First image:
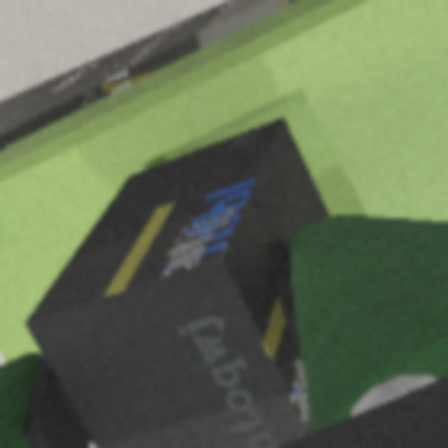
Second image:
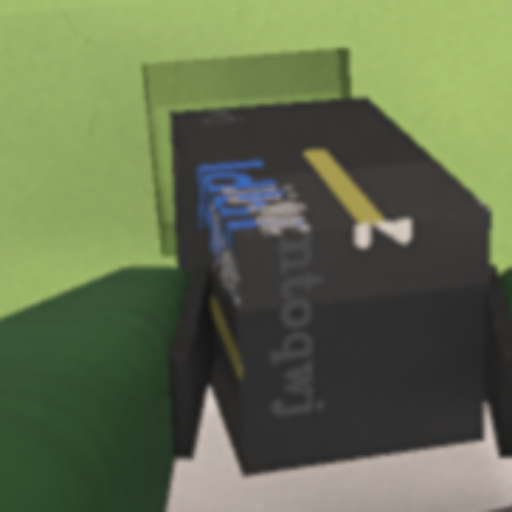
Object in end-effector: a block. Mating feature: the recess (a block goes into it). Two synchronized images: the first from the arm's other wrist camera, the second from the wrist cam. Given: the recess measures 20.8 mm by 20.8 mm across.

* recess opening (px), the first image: [261, 202]
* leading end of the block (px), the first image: [241, 221]
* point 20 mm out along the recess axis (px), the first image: [251, 274]
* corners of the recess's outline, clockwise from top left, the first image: [142, 164], [301, 87], [380, 240], [224, 308]
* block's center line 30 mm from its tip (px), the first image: [176, 368]
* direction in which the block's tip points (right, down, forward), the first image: [0.24, -0.39, 0.89]
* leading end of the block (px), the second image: [272, 198]
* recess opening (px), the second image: [254, 154]
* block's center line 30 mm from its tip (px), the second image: [356, 329]
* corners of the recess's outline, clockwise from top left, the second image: [141, 63], [349, 47], [359, 238], [161, 257]
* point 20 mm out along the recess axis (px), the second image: [268, 223]
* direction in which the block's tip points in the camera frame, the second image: [-0.27, -0.29, 0.92]
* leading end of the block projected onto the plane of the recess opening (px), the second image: [265, 169]
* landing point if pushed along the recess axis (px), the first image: [246, 192]
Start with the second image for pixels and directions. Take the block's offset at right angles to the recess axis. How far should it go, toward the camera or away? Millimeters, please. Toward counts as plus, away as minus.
+1.9 mm
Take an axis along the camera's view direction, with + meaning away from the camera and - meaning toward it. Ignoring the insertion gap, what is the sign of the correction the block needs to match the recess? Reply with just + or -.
-
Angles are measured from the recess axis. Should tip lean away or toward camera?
away
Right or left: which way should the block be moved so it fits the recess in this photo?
left
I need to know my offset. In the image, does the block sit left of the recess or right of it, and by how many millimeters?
Right of it, 0.8 mm
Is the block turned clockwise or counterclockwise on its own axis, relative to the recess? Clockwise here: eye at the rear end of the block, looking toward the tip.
clockwise
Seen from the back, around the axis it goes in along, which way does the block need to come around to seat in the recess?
Counterclockwise
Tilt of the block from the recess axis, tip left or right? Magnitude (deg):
left, 8°
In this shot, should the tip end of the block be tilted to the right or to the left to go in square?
It should be tilted to the right.
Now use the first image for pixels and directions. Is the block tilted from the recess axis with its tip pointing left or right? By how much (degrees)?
right, 7°
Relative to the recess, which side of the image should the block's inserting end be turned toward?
Left
